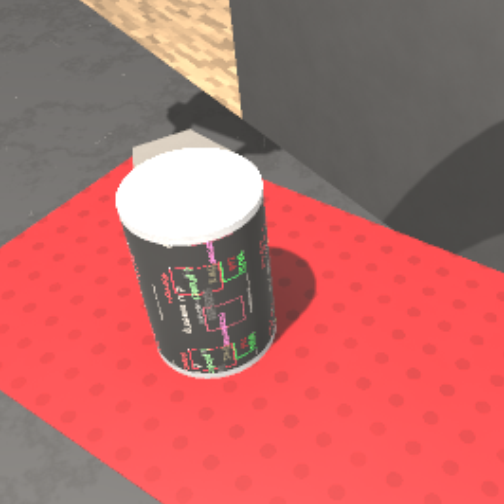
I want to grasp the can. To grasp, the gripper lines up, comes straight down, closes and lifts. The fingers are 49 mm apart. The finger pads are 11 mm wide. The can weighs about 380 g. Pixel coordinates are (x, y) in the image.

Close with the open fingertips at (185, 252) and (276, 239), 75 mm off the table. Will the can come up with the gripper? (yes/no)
no
